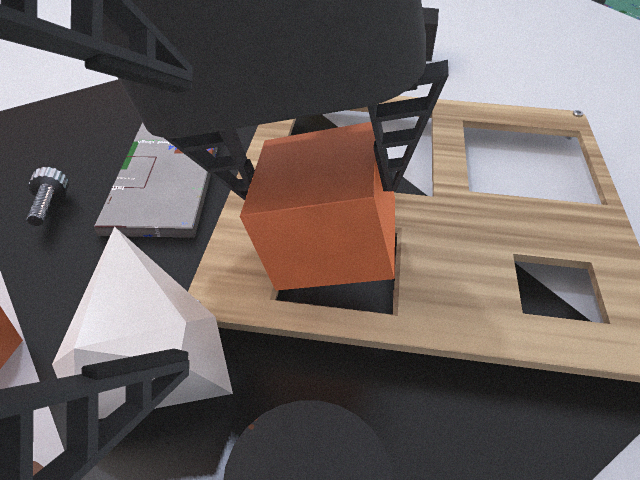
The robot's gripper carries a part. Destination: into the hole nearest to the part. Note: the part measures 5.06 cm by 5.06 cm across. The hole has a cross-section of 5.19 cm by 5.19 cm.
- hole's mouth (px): [340, 261]
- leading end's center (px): [338, 242]
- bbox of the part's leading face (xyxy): [275, 198, 395, 291]
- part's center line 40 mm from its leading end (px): [314, 171]
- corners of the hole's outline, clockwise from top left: [295, 218], [397, 230], [393, 311], [274, 297]
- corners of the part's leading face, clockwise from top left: [292, 212], [395, 198], [394, 279], [275, 291]
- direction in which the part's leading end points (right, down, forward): [0.26, 0.71, 0.65]
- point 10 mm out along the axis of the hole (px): [341, 246]
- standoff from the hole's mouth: 15.0 mm
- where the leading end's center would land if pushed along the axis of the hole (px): [337, 265]
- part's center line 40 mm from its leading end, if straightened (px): [342, 170]
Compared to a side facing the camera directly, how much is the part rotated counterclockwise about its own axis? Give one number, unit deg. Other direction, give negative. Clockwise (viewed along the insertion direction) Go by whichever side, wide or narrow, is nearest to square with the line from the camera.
-17
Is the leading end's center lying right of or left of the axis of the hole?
left
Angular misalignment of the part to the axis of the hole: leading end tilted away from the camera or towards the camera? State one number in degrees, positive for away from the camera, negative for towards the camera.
-1
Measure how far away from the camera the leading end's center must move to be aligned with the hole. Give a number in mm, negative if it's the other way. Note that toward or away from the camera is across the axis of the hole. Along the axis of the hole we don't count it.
+2.8
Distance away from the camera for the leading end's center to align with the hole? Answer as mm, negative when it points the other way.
+2.8
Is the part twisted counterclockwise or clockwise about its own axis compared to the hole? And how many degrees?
counterclockwise, 2°
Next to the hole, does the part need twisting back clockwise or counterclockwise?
clockwise
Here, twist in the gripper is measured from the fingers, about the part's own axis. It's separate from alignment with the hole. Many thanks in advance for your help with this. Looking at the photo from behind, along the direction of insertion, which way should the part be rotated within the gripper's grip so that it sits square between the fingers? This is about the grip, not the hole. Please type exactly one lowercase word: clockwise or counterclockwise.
clockwise
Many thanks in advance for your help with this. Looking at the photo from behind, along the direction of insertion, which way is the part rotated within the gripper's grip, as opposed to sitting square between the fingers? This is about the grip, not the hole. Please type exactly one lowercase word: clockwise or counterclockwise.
counterclockwise
